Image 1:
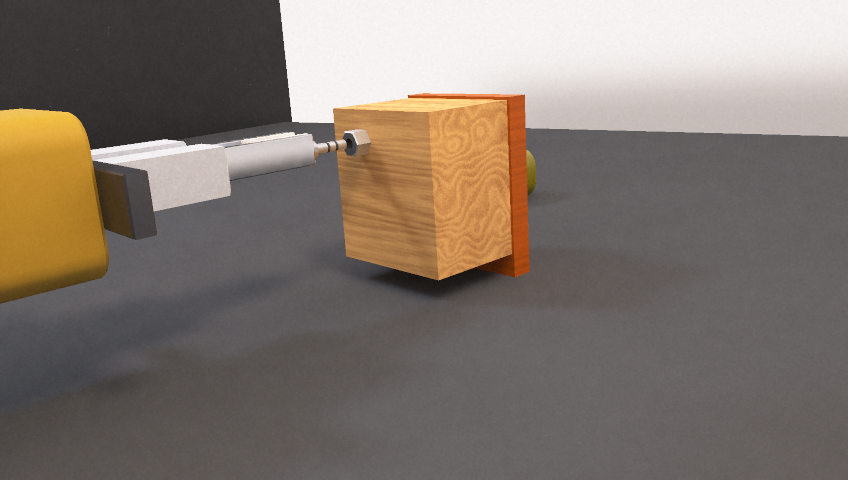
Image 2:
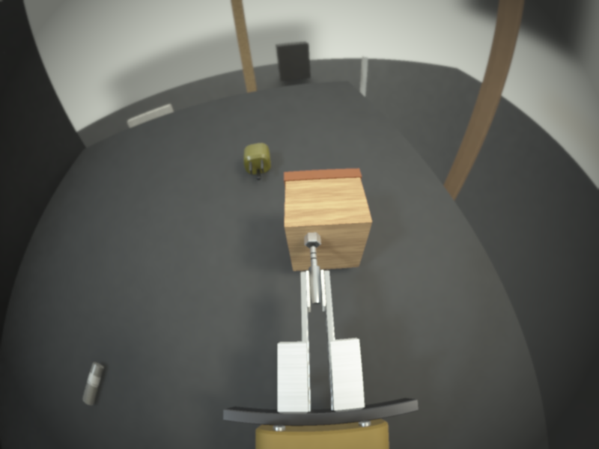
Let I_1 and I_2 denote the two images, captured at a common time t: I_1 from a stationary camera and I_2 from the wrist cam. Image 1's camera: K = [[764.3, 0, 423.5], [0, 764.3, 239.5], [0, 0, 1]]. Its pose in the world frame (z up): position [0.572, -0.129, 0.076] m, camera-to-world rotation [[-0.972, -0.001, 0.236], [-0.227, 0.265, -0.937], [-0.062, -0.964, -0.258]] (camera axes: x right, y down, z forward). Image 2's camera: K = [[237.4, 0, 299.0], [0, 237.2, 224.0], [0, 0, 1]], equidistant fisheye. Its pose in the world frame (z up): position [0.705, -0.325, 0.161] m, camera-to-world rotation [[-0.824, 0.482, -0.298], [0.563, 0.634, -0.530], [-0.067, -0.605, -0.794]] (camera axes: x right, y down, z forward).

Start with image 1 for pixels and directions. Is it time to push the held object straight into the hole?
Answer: Yes. It's lined up and straight, so slide it straight in.
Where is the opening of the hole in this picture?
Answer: [349, 144]
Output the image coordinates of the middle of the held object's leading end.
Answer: [344, 144]
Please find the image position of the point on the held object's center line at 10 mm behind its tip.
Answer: [322, 148]
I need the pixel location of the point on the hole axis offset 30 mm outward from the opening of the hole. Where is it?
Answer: [278, 156]
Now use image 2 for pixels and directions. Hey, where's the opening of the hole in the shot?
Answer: [312, 244]
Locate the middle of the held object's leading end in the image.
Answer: [312, 247]
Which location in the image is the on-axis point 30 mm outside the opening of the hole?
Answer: [315, 291]
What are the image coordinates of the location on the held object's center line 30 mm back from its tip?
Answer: [315, 294]
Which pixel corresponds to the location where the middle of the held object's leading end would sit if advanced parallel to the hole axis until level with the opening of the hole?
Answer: [312, 244]
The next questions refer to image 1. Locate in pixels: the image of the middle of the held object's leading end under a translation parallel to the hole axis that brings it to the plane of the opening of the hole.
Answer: [349, 143]
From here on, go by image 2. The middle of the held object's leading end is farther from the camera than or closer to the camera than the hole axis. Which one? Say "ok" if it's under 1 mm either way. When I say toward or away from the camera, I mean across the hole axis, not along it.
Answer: ok
